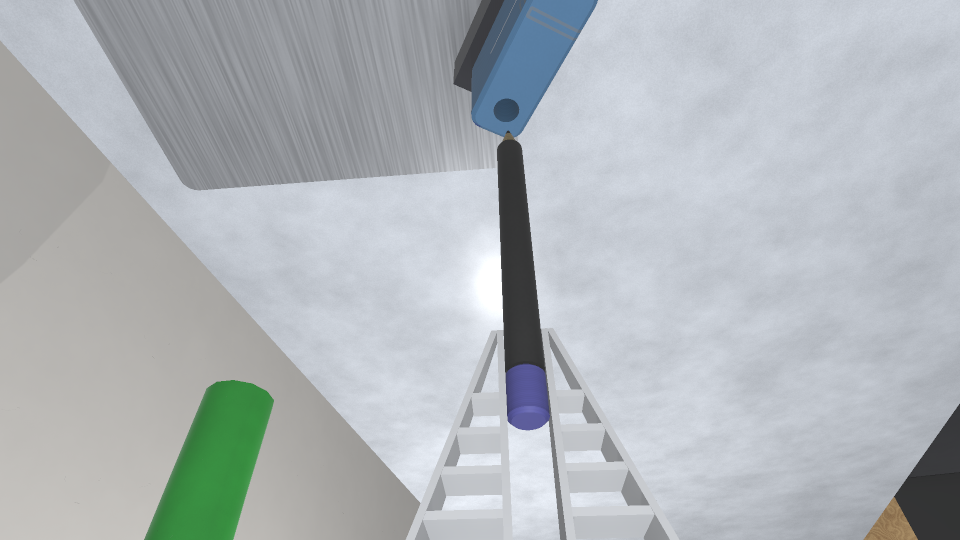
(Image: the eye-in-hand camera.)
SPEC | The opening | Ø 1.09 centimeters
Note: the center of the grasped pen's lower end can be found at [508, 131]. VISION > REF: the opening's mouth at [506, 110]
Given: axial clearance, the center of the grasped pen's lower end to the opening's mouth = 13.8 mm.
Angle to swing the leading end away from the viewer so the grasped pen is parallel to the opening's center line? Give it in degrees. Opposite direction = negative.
-2

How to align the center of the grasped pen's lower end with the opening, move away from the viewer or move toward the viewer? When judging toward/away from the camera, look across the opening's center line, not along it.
Toward

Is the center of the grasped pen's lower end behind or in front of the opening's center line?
Behind

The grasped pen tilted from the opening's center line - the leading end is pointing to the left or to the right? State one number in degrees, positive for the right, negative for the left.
0

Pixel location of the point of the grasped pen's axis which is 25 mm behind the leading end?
[510, 164]

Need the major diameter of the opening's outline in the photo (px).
26 px

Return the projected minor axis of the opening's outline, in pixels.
23 px

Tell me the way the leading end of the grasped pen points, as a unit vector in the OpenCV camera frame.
[0.00, -0.69, 0.72]

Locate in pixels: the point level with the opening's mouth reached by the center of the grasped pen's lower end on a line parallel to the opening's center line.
[506, 114]

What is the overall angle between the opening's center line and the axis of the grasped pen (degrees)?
2 degrees
